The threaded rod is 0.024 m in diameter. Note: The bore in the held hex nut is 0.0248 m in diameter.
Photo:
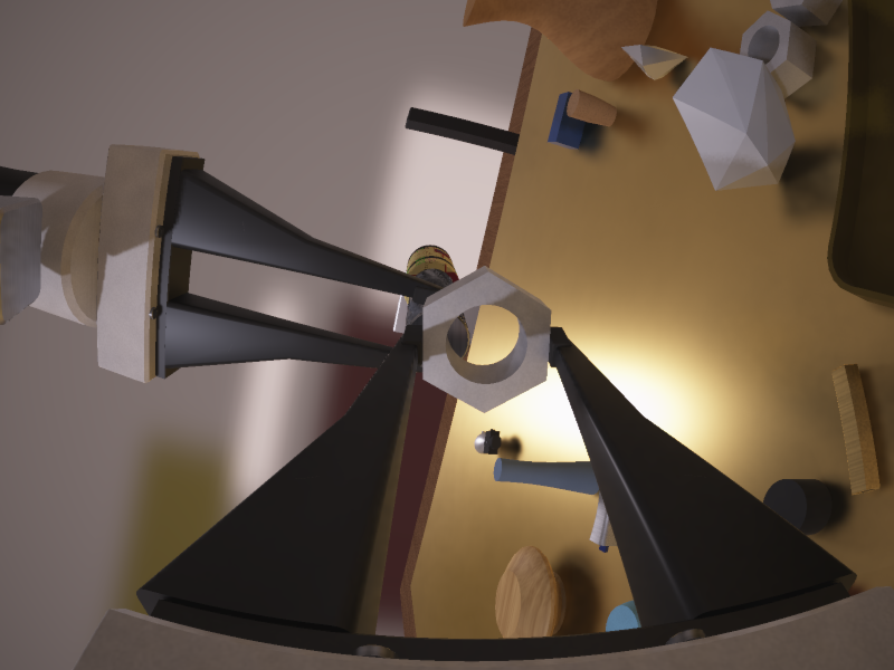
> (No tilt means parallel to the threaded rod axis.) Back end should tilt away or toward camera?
away

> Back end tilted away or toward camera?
toward

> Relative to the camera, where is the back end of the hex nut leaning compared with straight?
Toward the camera

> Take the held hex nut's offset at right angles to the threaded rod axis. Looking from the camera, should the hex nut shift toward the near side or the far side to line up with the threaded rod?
Far side

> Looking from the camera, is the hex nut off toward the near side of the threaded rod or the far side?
Near side

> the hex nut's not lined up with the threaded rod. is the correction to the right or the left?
to the left

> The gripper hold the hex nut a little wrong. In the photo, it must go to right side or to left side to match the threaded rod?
Left side

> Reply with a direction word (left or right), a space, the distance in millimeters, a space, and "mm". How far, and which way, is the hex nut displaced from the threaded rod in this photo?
right 16.3 mm

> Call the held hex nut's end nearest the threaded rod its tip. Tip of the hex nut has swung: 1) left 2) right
2

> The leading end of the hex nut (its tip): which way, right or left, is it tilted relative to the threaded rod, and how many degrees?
Right, 3°

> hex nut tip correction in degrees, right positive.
-3
